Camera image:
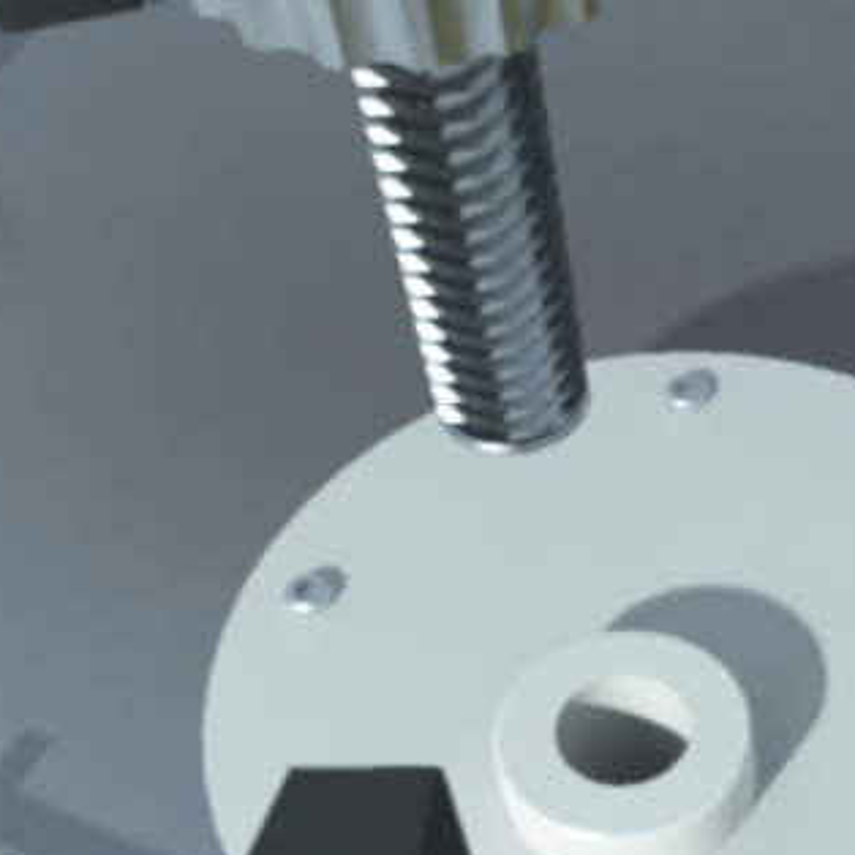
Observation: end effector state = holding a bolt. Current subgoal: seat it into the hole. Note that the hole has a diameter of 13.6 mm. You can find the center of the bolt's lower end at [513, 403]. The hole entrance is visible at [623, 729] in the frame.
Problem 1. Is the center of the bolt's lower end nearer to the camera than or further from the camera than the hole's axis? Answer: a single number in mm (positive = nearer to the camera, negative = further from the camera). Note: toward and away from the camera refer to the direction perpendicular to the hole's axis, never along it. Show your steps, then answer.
Bottom at [513, 403], hole at [623, 729]
Gap along the axis ≈ 43.4 mm
Pushed straight in, it lands at [582, 741]
Its miss has a component of 5.1 px nearer to the camera
Scale that way ≈ 8.21 px/mm
Offset = 5.1 / 8.21 = 0.6 mm
Final answer: 0.6

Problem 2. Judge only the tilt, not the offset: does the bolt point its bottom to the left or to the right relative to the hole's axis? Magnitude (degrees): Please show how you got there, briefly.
Bottom at [513, 403]
30 mm back along its center line: [437, 27]
If it were straight, that would be at [437, 27]
The difference has a component of 0.0 px to the left
At about 16.49 px/mm, that's 0.0 / 16.49 = 0.0 mm
Its tail end leans asin(0.0 / 30) = 0° that way
Final answer: 0°
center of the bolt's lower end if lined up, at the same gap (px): [566, 389]
